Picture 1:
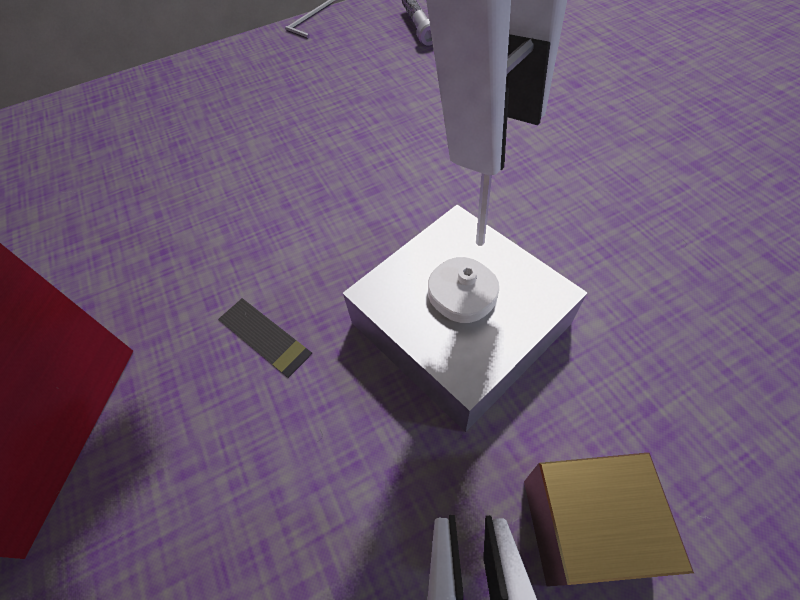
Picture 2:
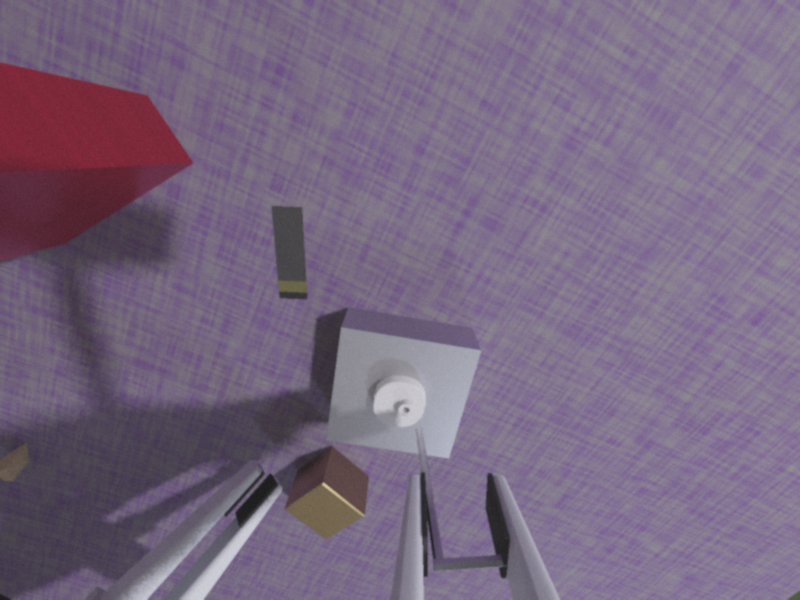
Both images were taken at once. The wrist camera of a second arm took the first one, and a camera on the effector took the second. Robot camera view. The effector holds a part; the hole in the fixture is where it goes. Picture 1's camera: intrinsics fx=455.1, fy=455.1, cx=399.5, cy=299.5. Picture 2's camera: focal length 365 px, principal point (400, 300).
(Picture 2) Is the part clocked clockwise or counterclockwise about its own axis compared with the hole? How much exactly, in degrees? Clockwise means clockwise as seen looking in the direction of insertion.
Hard to tell from this view: probably between 4° clockwise and 28° counterclockwise. I'd look again from closer, or from another side.
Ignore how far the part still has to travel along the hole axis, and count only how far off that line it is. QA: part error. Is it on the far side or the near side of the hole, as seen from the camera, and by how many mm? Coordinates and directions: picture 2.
Far side, 1 mm
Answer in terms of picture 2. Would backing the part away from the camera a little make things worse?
Yes
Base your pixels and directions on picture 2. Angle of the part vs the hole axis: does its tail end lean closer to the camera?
yes
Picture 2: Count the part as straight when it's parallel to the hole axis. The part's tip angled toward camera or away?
away
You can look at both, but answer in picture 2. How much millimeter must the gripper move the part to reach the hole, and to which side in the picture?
6 mm to the left
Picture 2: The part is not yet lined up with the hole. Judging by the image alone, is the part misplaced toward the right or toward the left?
Toward the right
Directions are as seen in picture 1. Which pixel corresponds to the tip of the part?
(480, 243)
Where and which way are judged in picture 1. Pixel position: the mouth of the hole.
(467, 271)
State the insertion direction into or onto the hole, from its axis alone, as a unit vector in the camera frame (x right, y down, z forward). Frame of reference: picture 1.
[0.06, 0.54, 0.84]
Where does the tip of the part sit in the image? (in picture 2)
(418, 428)
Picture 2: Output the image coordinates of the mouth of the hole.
(405, 410)
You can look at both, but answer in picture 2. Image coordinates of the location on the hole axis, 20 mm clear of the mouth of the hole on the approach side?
(406, 440)
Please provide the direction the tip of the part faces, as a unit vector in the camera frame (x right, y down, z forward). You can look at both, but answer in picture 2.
[-0.05, -0.32, 0.95]
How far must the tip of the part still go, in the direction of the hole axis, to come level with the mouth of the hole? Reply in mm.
12 mm
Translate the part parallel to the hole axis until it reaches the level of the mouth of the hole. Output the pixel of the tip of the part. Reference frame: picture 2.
(417, 411)
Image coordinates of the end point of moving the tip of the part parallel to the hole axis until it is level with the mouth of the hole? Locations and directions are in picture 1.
(477, 262)
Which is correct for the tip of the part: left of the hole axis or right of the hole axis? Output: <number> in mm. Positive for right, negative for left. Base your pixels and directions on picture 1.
+3
